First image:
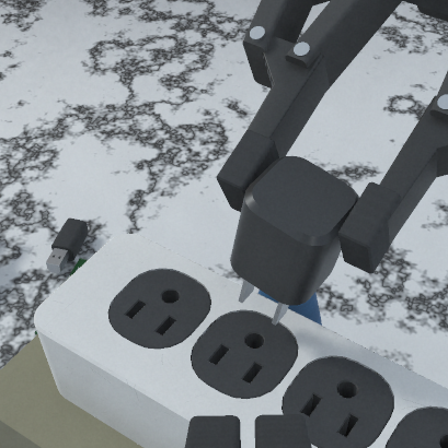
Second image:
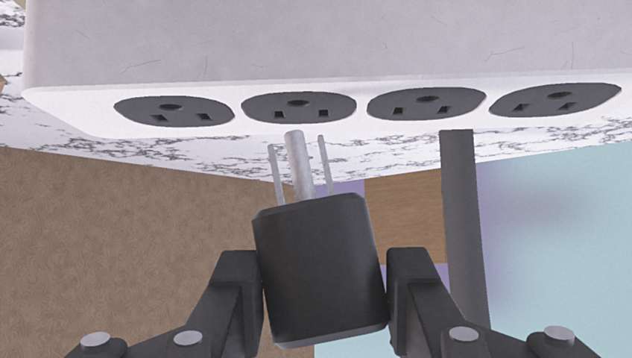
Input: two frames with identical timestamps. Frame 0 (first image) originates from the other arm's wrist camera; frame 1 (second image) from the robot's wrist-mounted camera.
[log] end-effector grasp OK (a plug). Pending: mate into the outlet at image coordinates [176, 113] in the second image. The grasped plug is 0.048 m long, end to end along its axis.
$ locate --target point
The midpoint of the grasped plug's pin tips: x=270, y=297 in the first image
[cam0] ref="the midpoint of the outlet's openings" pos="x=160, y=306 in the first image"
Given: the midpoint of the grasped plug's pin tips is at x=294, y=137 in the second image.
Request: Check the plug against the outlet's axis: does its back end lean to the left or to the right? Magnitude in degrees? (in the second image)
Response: 10° right
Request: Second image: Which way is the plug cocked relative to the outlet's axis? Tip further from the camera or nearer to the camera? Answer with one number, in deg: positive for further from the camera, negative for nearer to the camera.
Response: 2
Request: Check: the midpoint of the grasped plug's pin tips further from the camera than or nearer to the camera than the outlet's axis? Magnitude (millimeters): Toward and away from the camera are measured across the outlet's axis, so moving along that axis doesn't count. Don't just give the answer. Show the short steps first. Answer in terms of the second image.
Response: The second image: tip at x=294, y=137, outlet at x=176, y=113
The first image: tip at x=270, y=297, outlet at x=160, y=306
Let g be the gap along the axis, d the offset away from the second image's camera, and s the offset to the right in the second image
s ≈ 30.2 mm
In the second image it looks 4.8 mm out along the axis: 0.97 g + 0.25 d - 0.02 s = 4.8
In the first image it looks 35.3 mm across the axis (right is positive): -0.8 d + 0.6 s = 35.3
Solving: g = 11.1 mm, d = -21.5 mm
Final answer: 21.5 mm nearer
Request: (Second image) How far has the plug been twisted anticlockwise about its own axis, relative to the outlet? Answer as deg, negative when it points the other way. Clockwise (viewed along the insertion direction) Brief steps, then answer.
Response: Across its tip, its midline runs from x=265, y=143 to x=322, y=131
Matched to the outlet, that would run from x=266, y=143 to x=322, y=131
So it's rolled about 1° clockwise
Final answer: -1
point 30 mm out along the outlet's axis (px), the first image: x=151, y=244
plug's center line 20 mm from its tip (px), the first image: x=283, y=259
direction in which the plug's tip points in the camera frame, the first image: [-0.14, 0.52, 0.84]
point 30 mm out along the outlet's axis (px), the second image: x=175, y=221
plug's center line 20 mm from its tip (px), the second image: x=310, y=217
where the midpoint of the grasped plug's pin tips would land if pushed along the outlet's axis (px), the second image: x=293, y=92
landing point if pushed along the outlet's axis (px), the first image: x=269, y=319
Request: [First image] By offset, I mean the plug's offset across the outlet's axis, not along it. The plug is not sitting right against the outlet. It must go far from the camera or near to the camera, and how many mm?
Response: Far from the camera, by 7.2 mm.
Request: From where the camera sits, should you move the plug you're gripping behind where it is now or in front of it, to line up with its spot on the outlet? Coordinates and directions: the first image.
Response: Behind
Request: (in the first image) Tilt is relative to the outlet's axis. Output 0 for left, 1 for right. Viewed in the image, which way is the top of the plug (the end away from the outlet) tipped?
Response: 1
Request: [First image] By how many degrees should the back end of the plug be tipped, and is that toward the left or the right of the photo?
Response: 8°, toward the left.
